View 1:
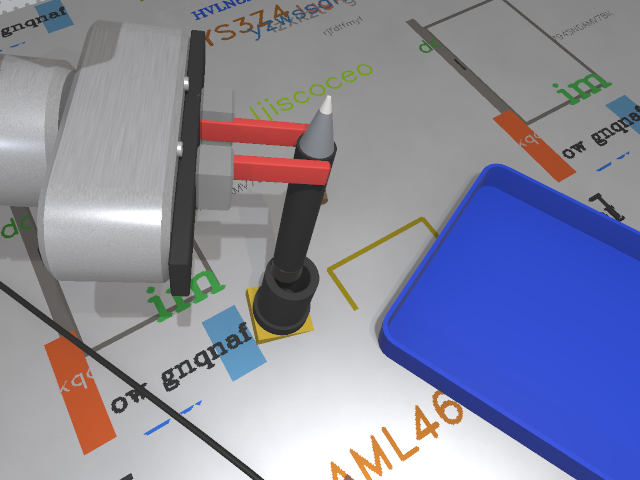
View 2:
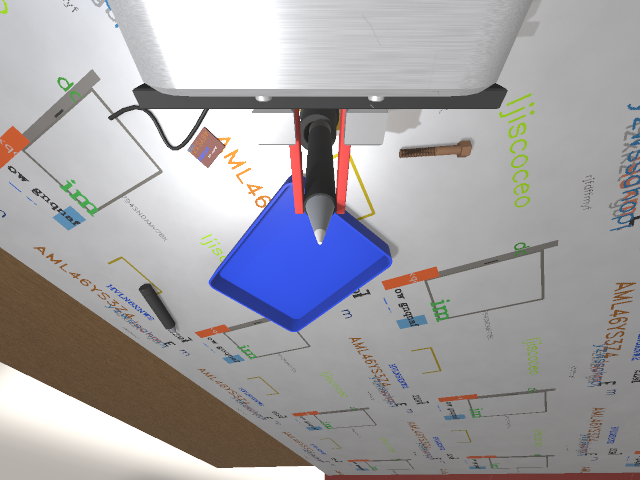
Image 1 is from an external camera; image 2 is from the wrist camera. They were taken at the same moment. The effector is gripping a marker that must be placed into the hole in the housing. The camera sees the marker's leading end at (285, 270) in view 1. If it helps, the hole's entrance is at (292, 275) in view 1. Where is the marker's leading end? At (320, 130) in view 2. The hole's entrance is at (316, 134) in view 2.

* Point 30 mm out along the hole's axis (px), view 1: (303, 245)
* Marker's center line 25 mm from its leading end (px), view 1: (292, 243)
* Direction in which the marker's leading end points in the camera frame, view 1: [-0.18, 0.58, 0.79]
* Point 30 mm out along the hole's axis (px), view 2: (314, 154)
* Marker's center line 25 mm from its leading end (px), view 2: (320, 145)
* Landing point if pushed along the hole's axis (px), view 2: (320, 130)
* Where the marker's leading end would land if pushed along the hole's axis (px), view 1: (285, 271)
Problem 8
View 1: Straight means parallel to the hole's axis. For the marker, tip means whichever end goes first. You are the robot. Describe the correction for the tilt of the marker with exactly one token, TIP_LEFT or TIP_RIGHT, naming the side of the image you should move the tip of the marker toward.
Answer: TIP_LEFT
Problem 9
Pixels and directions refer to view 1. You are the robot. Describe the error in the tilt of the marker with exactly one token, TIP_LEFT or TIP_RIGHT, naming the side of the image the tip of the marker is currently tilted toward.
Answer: TIP_RIGHT
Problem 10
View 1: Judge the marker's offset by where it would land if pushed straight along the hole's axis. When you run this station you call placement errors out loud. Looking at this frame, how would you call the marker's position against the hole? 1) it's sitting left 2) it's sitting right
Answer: 1
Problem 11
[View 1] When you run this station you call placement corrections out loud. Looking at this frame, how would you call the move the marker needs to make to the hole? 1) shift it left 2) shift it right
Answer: 2
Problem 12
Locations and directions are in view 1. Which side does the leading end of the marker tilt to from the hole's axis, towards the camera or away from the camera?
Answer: Towards
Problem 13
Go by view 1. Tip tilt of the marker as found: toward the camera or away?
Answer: As found, the tip is tilted 3° toward the camera.
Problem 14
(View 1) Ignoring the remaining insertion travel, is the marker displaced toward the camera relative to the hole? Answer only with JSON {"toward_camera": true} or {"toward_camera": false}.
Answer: {"toward_camera": false}
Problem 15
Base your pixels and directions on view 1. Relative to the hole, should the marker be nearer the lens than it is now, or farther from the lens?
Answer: Nearer
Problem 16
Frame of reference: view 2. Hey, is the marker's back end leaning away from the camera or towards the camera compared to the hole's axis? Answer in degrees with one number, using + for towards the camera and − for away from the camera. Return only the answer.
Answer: +2
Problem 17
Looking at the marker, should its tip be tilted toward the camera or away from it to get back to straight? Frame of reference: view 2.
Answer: toward
